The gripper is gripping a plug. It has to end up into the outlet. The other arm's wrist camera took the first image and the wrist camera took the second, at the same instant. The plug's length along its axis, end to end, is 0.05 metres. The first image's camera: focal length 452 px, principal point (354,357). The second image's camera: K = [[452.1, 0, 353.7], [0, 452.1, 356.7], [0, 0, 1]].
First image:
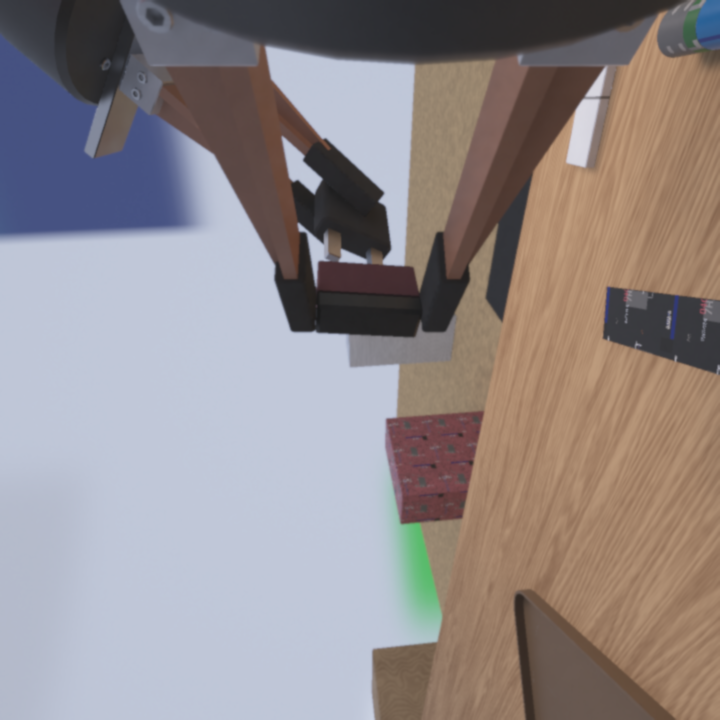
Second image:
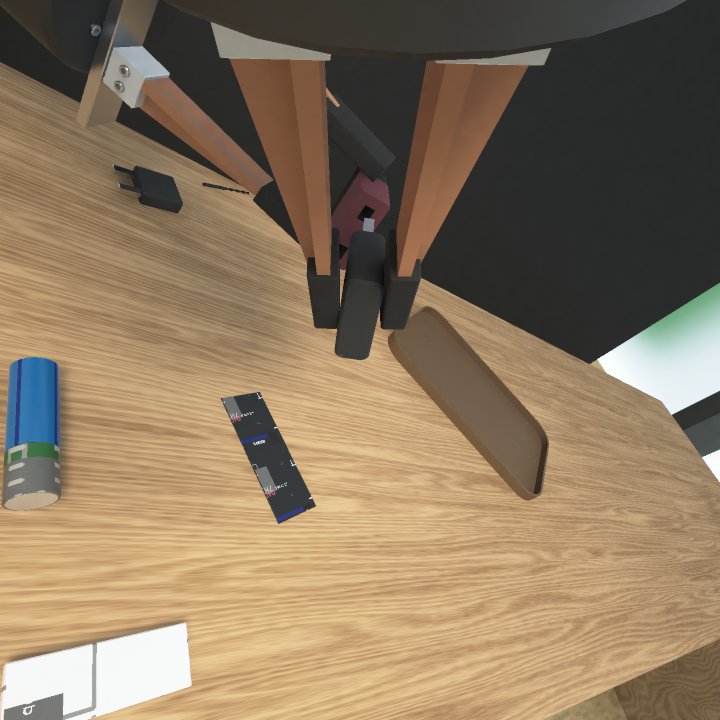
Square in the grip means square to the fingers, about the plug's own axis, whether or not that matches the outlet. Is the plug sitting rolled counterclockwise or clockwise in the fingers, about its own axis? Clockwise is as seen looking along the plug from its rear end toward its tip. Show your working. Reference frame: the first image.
Across its tip, its midline runs from (326,255) to (382,279)
Square in the fingers, that would run from (328,253) to (380,281)
So it's rolled about 7° clockwise
Answer: Clockwise
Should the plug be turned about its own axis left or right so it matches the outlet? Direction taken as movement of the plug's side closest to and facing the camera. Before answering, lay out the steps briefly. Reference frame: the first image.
Across its tip, its midline runs from (326,255) to (382,279)
Matched to the outlet, that would run from (322,265) to (387,269)
So it's rolled about 24° right
Answer: Left
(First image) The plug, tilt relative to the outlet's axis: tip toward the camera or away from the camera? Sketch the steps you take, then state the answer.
Tip at (354,267)
30 mm back along its center line: (352,225)
If it were straight, that would be at (352,229)
The difference has a component of 4.5 px toward the camera
At about 1.85 px/mm, that's 4.5 / 1.85 = 2.4 mm
Its rear end leans asin(2.4 / 30) = 5° that way, so its tip points away from the camera
Answer: Away
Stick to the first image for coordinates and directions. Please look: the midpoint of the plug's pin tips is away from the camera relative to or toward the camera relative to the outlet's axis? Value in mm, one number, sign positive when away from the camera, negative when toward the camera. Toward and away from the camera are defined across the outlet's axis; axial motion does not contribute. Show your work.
The first image: tip at (354,267), outlet at (364,278)
The second image: tip at (364,248), outlet at (352,233)
Let g be the gap along the axis, d the offset away from the first image's camera, and s the offset to the right in the first image
s ≈ -3.6 mm
In the first image it looks 4.7 mm out along the axis: 0.62 g - 0.78 d - 0.01 s = 4.7
In the second image it looks 6.0 mm out along the axis: 0.54 g + 0.57 d + 0.62 s = 6.0
Solving: g = 11.7 mm, d = 3.3 mm
Answer: 3.3
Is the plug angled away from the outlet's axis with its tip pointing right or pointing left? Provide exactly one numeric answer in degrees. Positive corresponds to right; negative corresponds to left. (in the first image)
-1
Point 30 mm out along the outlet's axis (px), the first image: (360,236)
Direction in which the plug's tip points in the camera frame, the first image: [0.04, 0.80, -0.60]
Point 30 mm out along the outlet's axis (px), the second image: (352,275)
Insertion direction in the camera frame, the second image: [-0.01, -0.74, 0.67]
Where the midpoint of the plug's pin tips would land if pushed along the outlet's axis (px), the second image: (363,232)
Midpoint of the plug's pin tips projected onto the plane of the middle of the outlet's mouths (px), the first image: (356,285)
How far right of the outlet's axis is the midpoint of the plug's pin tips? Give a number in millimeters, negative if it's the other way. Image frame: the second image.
5.0
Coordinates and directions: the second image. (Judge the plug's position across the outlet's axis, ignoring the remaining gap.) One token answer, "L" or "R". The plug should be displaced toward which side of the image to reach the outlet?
L
